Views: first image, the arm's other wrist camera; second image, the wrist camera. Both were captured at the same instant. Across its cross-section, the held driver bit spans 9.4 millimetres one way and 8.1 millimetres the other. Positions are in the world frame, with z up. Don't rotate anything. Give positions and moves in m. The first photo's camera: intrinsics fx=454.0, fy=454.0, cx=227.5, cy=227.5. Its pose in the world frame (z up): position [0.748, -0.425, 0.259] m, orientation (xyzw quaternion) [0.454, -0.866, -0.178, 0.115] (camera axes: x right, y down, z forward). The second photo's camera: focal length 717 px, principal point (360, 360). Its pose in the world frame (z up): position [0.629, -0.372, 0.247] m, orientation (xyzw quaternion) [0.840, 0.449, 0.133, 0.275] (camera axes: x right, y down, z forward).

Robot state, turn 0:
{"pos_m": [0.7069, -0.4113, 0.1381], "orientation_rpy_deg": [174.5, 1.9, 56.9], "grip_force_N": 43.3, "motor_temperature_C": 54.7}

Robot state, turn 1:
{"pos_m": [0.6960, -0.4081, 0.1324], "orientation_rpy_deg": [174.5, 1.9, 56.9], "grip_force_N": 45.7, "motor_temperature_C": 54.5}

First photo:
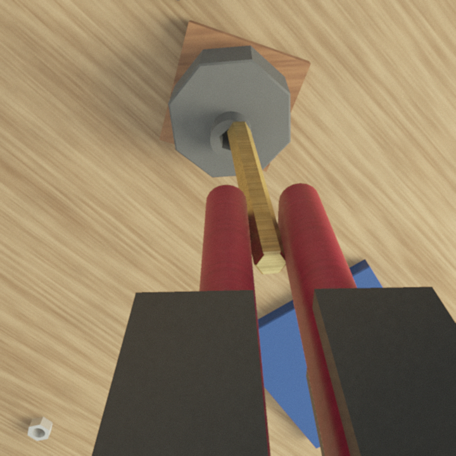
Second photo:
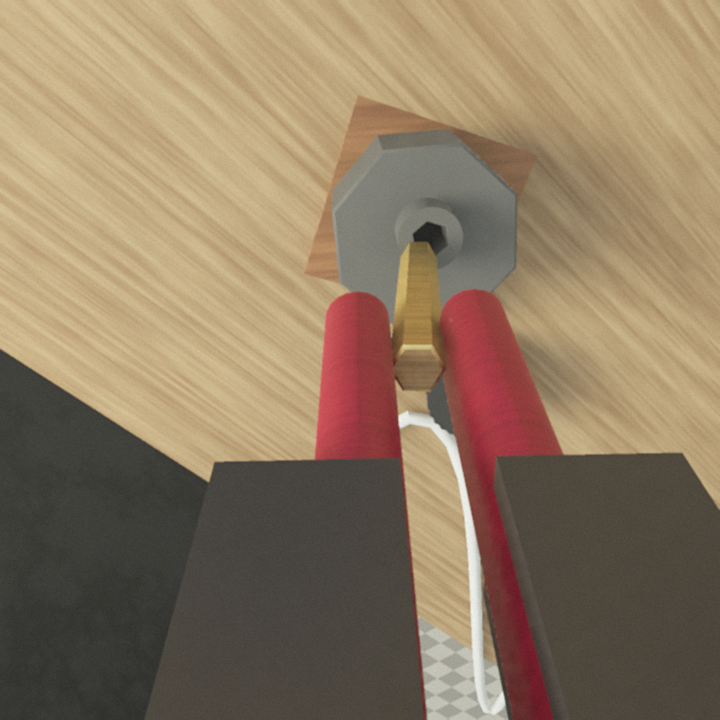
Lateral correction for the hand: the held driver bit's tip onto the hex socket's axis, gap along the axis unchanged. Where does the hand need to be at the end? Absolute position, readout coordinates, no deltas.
[0.6940, -0.4031, 0.1315]
